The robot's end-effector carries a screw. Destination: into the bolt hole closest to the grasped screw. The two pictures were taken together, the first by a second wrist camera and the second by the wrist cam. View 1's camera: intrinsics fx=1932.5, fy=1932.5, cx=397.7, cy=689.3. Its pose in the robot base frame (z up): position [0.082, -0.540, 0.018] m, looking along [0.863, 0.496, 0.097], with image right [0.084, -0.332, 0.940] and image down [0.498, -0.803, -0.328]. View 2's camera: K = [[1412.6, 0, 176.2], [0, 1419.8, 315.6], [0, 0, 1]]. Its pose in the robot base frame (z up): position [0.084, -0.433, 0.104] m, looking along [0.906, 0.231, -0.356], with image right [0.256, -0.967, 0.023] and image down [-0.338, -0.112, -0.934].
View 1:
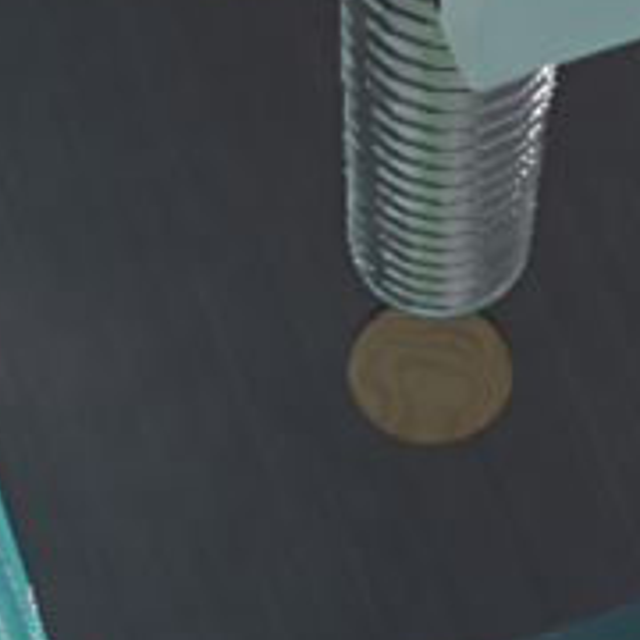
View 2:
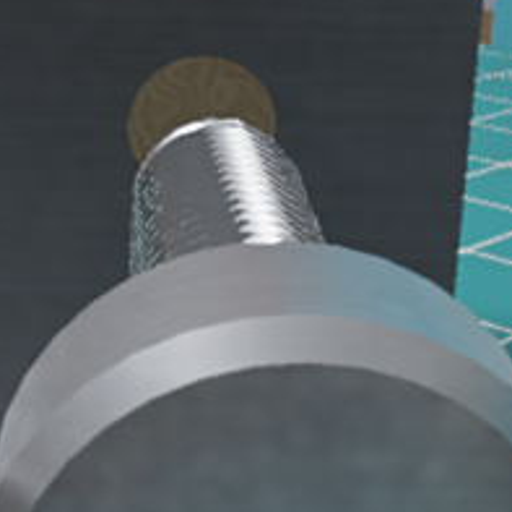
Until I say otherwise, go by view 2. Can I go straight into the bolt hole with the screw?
Yes. It's lined up and straight, so slide it straight in.
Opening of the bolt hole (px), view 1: (430, 365)
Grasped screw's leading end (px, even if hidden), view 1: (439, 239)
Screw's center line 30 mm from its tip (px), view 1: (448, 85)
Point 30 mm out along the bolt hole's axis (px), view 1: (438, 252)
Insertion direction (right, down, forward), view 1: [-0.01, 0.25, 0.97]
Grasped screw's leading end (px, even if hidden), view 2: (216, 199)
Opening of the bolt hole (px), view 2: (202, 131)
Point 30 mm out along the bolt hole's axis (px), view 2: (212, 191)
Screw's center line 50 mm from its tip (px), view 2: (246, 371)
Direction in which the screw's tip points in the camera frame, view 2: [-0.02, -0.36, 0.93]
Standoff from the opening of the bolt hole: 34 mm
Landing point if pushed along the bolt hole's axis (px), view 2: (204, 131)
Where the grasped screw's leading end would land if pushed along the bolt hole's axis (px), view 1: (430, 367)
